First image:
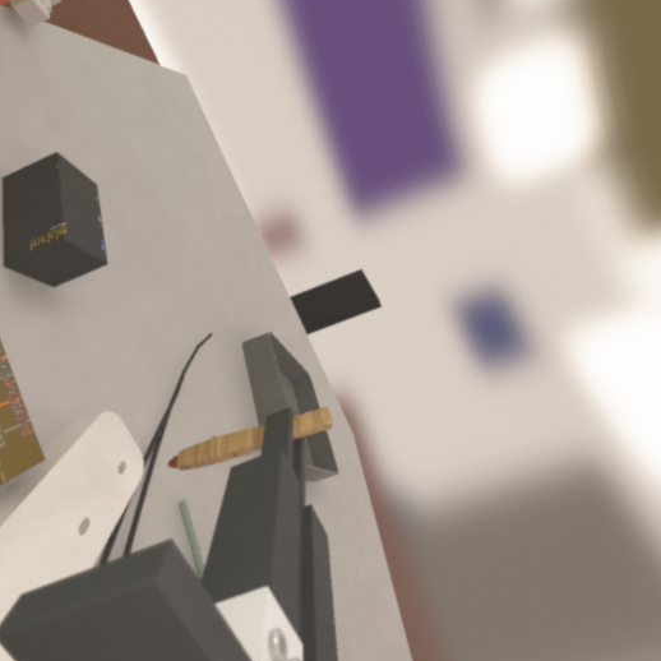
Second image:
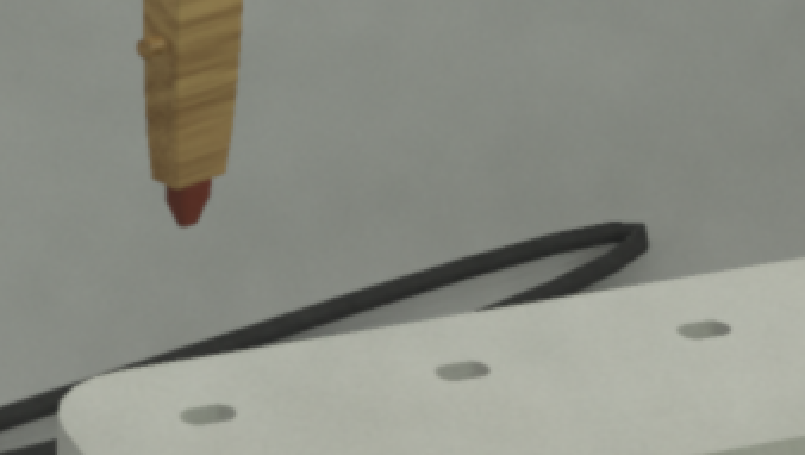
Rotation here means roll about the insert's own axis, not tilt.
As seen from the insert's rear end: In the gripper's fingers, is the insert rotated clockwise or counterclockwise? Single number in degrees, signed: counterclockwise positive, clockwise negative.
22
